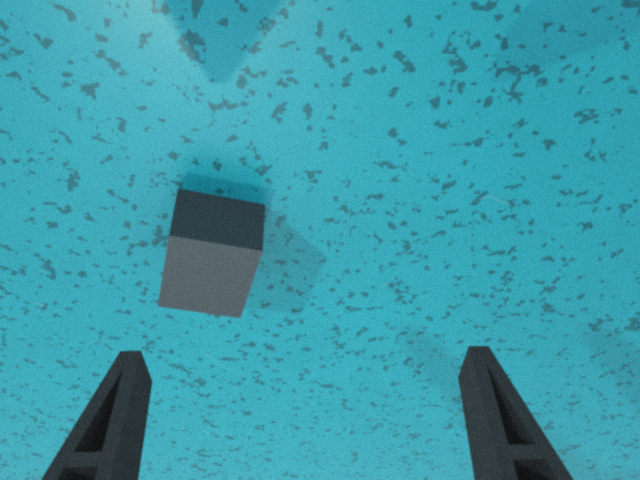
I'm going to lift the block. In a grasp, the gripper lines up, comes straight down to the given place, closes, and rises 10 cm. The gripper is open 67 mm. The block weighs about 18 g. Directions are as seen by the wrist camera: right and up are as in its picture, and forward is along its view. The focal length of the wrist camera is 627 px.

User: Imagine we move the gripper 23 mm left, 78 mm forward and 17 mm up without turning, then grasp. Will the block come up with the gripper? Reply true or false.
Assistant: true

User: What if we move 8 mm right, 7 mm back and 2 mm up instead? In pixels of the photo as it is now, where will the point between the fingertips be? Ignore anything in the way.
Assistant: (345, 363)

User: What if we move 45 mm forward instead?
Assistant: (309, 333)

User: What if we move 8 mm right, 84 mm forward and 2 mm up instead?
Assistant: (333, 311)

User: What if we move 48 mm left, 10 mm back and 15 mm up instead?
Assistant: (61, 295)
